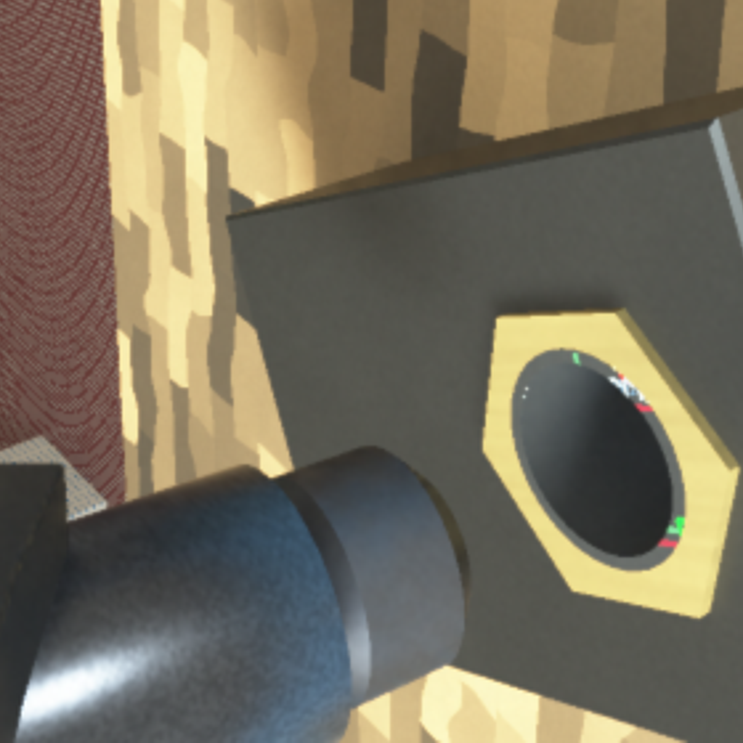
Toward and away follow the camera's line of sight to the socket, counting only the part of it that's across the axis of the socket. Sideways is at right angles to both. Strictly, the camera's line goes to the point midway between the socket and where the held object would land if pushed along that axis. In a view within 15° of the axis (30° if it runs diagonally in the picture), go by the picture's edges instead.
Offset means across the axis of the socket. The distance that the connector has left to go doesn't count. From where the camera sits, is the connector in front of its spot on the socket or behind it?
in front
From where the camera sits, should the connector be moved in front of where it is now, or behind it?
behind
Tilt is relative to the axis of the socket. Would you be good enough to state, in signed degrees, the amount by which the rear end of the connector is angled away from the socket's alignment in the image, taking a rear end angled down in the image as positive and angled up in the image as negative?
-5°
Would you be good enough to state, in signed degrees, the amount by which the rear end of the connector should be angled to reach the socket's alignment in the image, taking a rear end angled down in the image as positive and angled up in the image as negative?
+5°
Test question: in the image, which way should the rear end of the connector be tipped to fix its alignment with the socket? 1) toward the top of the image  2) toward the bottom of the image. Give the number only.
2
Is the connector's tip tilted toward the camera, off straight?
Yes.
